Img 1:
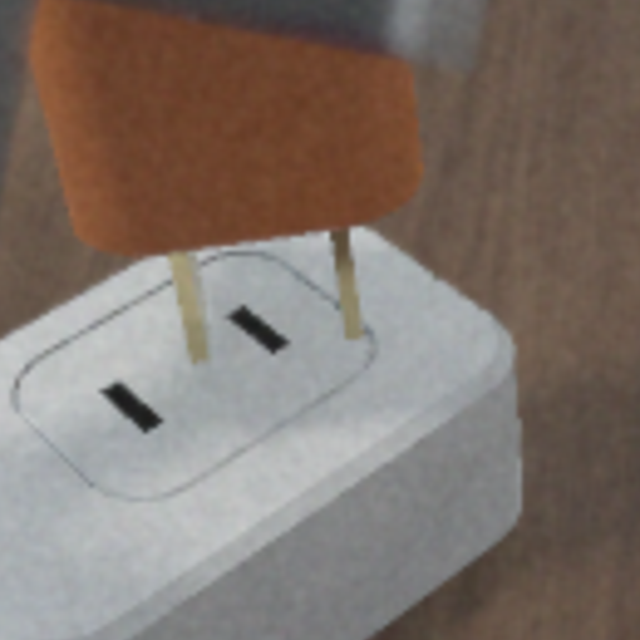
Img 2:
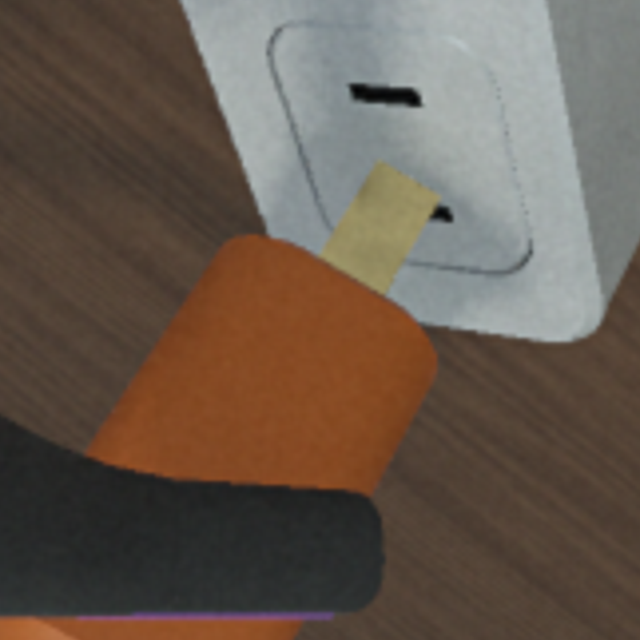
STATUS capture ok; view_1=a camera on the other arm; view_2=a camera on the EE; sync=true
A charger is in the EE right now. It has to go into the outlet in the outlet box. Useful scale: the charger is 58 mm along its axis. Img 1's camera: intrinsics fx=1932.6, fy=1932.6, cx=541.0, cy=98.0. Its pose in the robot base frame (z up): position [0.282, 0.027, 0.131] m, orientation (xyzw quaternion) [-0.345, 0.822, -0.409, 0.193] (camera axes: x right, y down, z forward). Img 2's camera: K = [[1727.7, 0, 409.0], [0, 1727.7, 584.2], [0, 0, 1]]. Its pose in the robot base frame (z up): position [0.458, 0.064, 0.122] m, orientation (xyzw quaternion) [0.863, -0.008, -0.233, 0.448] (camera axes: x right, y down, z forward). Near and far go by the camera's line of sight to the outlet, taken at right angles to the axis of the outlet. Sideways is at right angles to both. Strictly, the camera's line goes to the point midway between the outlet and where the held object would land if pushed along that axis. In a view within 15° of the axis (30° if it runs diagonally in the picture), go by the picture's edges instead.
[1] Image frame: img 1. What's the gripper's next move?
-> Twist the charger 34 deg counterclockwise, as seen from its tail end. Move the charger 7 mm left and 1 mm towards the camera. Then slide it straight in.

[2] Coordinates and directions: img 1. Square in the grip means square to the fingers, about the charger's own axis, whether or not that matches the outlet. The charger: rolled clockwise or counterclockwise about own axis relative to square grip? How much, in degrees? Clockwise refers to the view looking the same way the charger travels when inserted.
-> Counterclockwise, 30 deg
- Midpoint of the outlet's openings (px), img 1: [196, 367]
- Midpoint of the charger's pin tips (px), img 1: [276, 328]
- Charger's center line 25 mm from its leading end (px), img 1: [233, 86]
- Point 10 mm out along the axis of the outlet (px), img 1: [178, 276]
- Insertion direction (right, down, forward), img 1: [0.03, 0.81, 0.59]
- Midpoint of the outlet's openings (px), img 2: [402, 154]
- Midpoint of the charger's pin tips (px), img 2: [386, 222]
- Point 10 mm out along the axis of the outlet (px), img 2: [355, 232]
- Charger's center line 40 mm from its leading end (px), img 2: [183, 561]
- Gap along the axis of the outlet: 2 mm
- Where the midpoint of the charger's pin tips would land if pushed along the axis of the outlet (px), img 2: [393, 210]
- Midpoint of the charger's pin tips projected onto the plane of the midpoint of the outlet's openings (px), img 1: [278, 342]

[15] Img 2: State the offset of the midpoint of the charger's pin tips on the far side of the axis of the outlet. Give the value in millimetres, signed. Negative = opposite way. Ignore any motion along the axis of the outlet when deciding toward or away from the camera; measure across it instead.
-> 7
